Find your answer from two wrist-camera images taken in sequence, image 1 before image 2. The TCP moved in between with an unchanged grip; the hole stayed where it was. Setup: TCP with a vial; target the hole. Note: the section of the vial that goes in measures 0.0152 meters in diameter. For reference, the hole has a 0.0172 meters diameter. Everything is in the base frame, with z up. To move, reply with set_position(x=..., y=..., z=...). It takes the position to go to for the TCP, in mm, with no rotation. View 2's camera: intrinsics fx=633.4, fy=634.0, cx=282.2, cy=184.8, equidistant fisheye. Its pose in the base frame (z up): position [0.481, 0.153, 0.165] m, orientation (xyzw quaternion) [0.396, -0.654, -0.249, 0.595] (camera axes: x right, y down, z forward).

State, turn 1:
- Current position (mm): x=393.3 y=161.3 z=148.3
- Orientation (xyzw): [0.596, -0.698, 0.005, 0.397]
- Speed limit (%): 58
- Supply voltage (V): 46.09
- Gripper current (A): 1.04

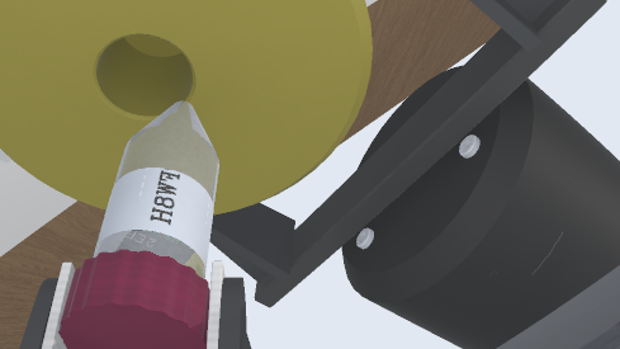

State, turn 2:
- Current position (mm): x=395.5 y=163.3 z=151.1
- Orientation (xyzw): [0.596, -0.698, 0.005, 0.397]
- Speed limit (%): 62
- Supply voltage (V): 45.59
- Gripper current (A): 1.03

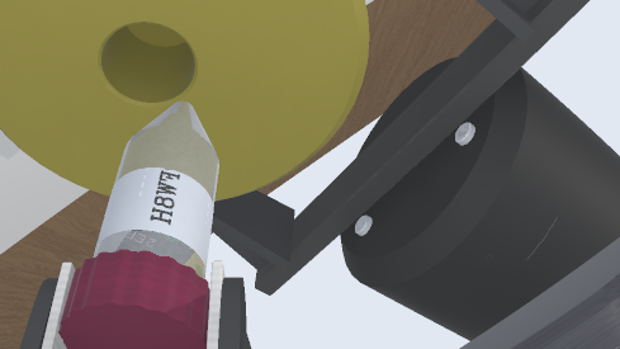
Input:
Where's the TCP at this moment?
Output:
x=395.5 y=163.3 z=151.1
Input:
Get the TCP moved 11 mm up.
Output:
set_position(x=395.5, y=163.3, z=162.1)
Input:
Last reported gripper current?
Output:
1.03 A
